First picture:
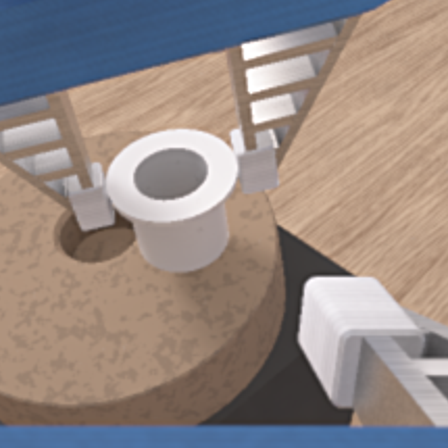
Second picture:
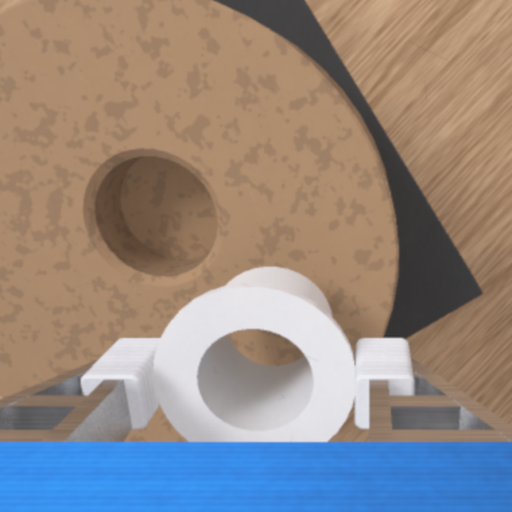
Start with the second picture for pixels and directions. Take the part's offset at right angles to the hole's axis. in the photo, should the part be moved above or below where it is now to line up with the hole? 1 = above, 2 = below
1
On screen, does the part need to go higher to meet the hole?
Yes
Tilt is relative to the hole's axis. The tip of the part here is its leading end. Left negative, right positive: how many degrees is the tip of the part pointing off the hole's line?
-2°
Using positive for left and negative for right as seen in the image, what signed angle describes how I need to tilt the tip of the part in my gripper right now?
-2°
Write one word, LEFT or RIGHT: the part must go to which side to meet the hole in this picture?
LEFT
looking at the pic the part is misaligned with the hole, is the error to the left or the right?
to the right
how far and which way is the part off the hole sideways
27 mm right
